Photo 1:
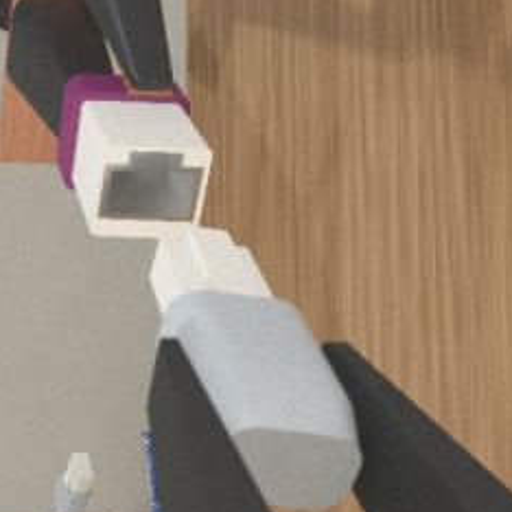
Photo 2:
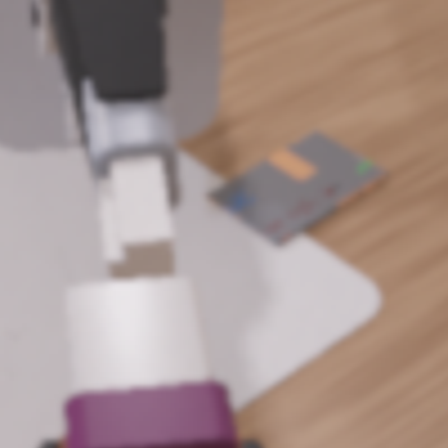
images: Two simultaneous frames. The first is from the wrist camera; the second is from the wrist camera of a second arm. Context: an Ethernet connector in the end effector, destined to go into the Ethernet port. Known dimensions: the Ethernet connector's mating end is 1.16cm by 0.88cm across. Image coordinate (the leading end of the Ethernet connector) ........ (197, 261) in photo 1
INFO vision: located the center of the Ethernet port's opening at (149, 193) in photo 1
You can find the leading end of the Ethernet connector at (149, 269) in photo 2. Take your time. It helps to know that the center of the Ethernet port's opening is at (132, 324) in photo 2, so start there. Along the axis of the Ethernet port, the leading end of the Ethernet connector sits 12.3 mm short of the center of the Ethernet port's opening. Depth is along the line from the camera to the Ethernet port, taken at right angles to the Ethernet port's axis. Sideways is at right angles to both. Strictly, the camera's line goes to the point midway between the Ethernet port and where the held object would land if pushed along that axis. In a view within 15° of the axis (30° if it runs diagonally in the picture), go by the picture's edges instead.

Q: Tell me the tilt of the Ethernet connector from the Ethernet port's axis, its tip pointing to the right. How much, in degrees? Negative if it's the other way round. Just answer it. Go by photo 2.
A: 0
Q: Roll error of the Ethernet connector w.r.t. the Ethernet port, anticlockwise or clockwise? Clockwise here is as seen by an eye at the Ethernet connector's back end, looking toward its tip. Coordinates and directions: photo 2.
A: clockwise
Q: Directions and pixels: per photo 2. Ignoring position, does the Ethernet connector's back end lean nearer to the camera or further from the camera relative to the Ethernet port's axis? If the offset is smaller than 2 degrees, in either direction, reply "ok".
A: nearer
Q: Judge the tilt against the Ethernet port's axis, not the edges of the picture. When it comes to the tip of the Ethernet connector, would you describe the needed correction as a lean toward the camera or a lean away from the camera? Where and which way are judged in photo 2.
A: Toward
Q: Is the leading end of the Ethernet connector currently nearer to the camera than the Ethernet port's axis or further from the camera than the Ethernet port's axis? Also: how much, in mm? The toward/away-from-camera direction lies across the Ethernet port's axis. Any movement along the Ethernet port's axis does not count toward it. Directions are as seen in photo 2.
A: further, 4.3 mm
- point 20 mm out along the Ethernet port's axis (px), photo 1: (188, 271)
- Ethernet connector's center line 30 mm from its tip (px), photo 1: (265, 420)
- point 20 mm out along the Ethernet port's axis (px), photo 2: (117, 208)
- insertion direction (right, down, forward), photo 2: [0.10, 0.74, -0.66]
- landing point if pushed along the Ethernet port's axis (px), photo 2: (160, 342)
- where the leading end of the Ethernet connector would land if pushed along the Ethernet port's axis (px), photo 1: (173, 214)
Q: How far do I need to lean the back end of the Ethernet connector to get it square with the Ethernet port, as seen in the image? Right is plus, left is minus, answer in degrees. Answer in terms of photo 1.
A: 3°
